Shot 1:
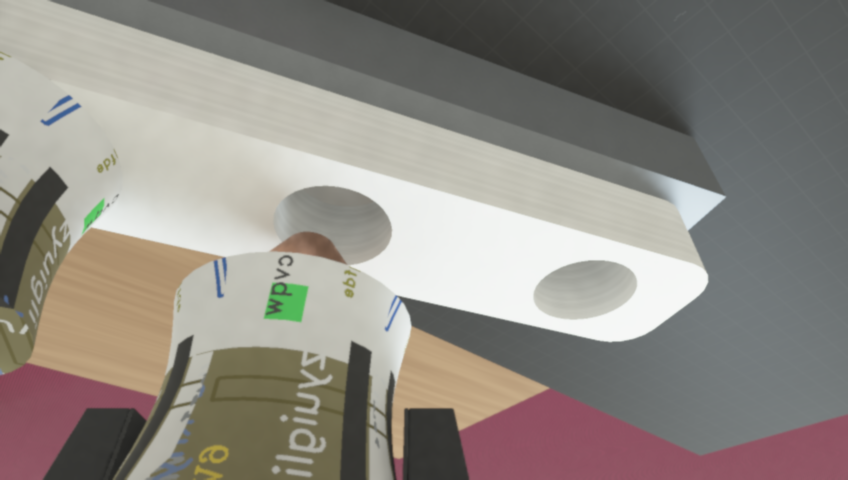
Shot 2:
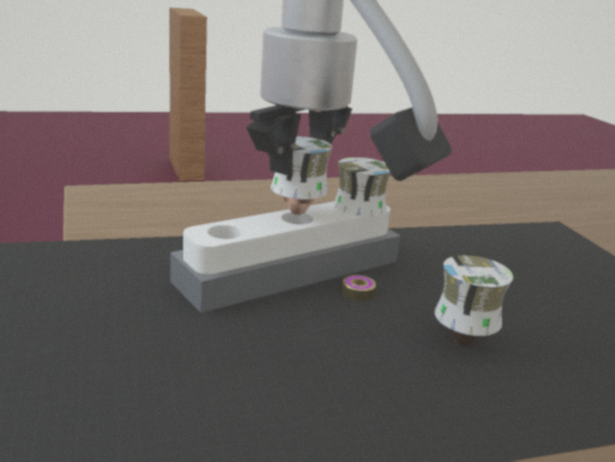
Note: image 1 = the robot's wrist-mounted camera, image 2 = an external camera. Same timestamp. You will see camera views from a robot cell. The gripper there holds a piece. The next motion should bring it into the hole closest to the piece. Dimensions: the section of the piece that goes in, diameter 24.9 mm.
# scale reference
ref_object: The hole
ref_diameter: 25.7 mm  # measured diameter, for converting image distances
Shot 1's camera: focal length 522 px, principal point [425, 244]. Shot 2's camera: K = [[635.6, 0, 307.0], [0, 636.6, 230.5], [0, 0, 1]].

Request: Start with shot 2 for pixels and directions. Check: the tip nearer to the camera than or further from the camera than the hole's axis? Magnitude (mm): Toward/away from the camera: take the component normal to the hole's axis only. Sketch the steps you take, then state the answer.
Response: Shot 2: tip at [297, 212], hole at [297, 218]
Shot 1: tip at [310, 247], hole at [333, 229]
Let g be the gap along the axis, d the offset away from shot 2's camera, and s the offset to the right in shot 2
s ≈ -0.1 mm
In shot 2 it looks 4.6 mm out along the axis: 0.93 g + 0.38 d = 4.6
In shot 1 it looks -4.2 mm across the axis (right is positive): -0.69 d - 0.72 s = -4.2
Solving: g = 2.4 mm, d = 6.2 mm
=> 6.2 mm further
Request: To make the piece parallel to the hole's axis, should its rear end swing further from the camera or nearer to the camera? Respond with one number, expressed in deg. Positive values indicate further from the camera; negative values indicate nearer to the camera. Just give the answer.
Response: 0
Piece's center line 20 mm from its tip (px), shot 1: [296, 325]
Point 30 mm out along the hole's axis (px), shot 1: [314, 351]
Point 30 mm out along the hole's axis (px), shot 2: [300, 182]
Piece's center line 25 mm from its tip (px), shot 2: [300, 182]
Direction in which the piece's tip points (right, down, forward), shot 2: [-0.08, 0.92, 0.39]
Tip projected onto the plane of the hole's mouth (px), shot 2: [297, 215]
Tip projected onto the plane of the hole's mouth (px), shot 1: [312, 239]
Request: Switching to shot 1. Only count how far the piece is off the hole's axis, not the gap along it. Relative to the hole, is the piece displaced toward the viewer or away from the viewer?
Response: Away from the viewer
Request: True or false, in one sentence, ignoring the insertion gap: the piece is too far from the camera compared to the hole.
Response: True, it is too far from the camera.
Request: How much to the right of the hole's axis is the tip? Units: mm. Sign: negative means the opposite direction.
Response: -4.1
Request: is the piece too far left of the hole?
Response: yes
